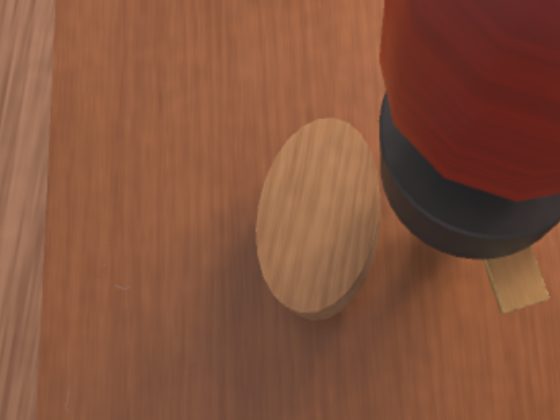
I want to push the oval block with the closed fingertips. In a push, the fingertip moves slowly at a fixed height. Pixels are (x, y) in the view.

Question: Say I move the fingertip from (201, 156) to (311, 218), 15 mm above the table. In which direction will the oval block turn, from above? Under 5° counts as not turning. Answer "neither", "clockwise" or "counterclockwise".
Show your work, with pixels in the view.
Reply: In the view, it goes mostly right.
The center of mass is at (322, 221).
The push's line passes through the center of mass.
Pushing right, through the center of mass, slides it with almost no turn.
Answer: neither
